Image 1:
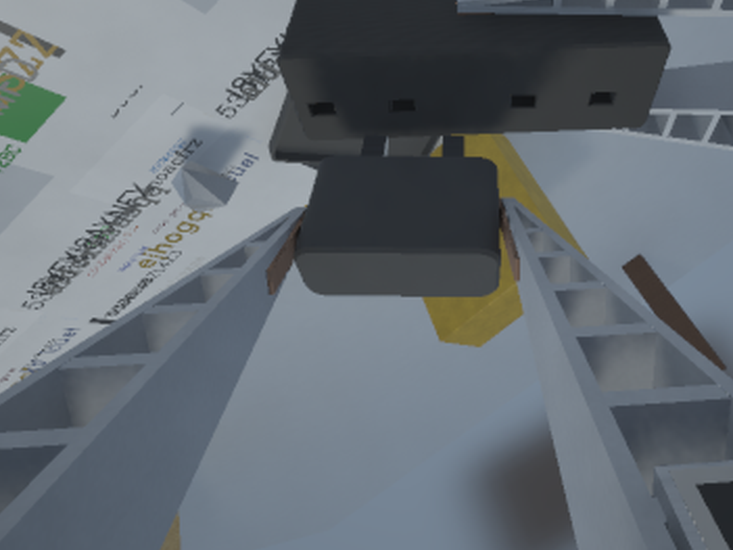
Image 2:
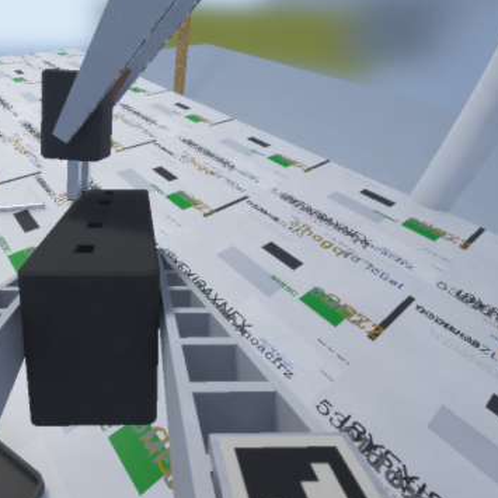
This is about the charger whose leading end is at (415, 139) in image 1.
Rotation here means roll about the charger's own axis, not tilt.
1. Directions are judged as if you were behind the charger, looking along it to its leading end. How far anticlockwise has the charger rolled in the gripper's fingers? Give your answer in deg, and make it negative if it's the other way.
0
